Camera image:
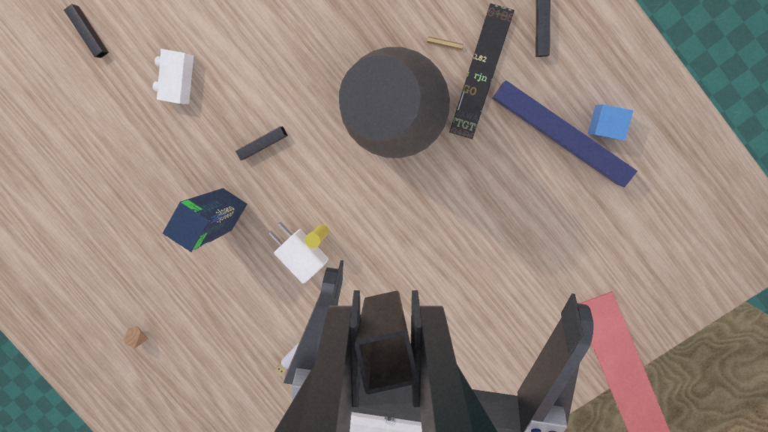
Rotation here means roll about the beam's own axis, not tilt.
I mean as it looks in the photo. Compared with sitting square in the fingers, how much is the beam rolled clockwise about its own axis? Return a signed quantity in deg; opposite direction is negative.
-12

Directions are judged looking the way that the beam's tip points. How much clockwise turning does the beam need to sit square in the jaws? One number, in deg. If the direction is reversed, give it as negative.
12

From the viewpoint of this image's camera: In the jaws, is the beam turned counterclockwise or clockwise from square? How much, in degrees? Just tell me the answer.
counterclockwise, 12°

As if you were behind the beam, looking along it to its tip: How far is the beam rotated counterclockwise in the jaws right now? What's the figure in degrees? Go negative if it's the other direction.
12
